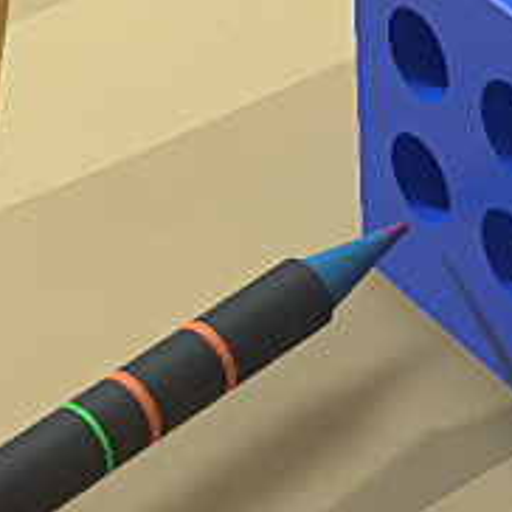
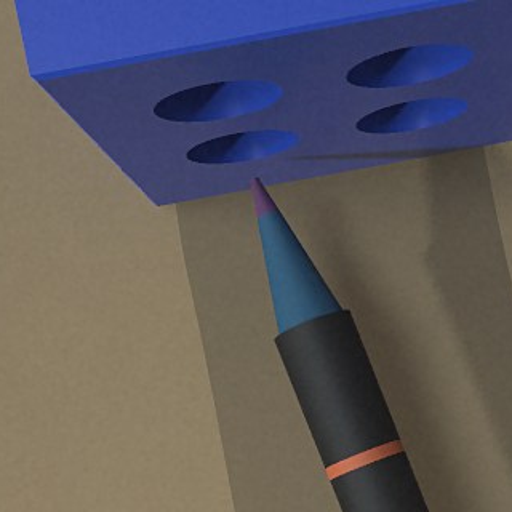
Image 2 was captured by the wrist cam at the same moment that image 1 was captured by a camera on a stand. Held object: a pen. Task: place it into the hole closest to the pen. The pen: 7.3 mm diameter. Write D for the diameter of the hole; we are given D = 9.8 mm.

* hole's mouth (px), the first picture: (420, 179)
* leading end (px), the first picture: (406, 224)
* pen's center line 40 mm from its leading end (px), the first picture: (94, 434)
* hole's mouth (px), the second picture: (243, 147)
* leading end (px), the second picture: (254, 179)
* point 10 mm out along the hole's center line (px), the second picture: (266, 264)
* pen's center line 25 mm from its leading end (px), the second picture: (358, 442)
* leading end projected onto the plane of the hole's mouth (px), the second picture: (250, 159)
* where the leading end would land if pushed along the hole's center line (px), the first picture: (421, 218)

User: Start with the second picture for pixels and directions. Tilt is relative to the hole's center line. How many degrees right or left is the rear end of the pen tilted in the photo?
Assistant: 10.7° right.

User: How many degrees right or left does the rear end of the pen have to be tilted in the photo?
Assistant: 10.7° left.

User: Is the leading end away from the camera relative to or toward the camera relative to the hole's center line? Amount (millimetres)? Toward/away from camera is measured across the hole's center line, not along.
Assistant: away, 4.6 mm

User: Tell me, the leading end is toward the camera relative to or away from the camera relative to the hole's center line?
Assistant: away

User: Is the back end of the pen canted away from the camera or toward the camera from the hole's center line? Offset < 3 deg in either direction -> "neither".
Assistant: neither
